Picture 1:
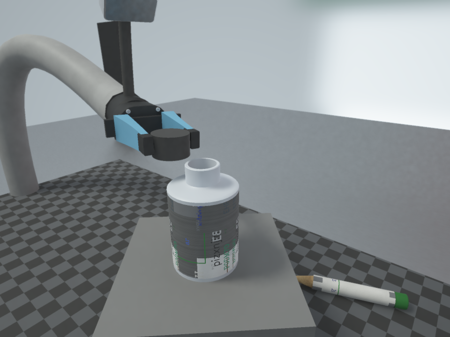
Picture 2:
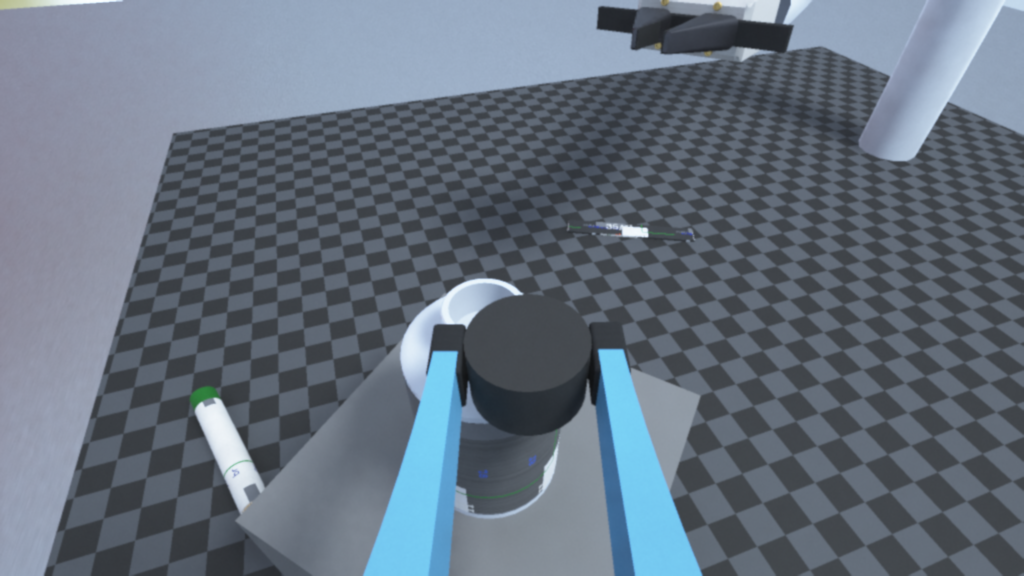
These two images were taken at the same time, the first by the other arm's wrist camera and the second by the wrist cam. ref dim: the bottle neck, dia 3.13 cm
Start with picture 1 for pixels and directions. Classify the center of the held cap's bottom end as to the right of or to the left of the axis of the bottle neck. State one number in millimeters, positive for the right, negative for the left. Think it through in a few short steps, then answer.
Lower end at (171, 155), bottle neck at (202, 163)
Gap along the axis ≈ 0.8 mm
Pushed straight on, it lands at (171, 155)
Its miss has a component of 30.4 px to the left
Scale that way ≈ 1.09 px/mm
Offset = 30.4 / 1.09 = 27.9 mm
=> -27.9
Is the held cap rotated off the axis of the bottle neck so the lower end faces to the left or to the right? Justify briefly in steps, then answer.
Lower end at (171, 155)
20 mm back along its center line: (170, 134)
If it were straight, that would be at (169, 134)
The difference has a component of 0.7 px to the right
At about 1.09 px/mm, that's 0.7 / 1.09 = 0.6 mm
Its top leans asin(0.6 / 20) = 2° that way, so its lower end points to the left
=> Left
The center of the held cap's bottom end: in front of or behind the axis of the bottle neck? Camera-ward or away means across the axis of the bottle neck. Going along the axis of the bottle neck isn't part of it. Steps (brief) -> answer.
Picture 1: lower end at (171, 155), bottle neck at (202, 163)
Picture 2: lower end at (528, 384), bottle neck at (483, 306)
Let g be the gap along the axis, d the offset away from picture 1's camera, and s the offset to the right in picture 1
s ≈ -27.8 mm
In picture 1 it looks 9.3 mm out along the axis: 0.93 g + 0.36 d + 0.02 s = 9.3
In picture 2 it looks -24.8 mm out along the axis: 0.7 g - 0.63 d + 0.33 s = -24.8
Solving: g = 0.7 mm, d = 25.6 mm
=> Behind
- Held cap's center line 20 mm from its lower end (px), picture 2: (527, 342)
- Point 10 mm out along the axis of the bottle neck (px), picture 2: (482, 286)
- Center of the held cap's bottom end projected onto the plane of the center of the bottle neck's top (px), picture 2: (528, 386)
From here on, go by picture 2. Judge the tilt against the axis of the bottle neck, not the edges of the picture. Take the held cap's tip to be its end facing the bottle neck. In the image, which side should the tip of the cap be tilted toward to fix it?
Left
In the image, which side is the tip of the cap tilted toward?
Right
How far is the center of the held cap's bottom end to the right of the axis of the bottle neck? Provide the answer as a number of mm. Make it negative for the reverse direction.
14.6
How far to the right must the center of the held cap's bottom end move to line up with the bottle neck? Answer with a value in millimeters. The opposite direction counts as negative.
-14.6
